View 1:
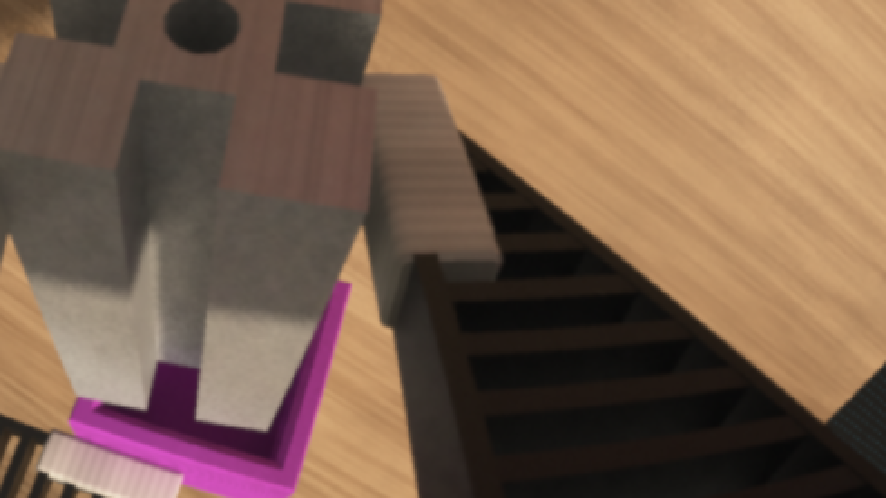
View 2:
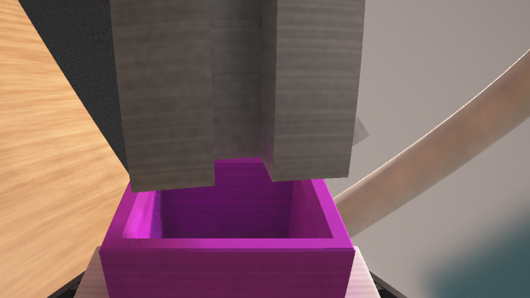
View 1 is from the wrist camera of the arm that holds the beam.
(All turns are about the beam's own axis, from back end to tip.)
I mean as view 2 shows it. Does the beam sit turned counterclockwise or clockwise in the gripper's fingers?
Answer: Clockwise
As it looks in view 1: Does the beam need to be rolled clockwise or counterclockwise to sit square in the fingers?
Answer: Counterclockwise
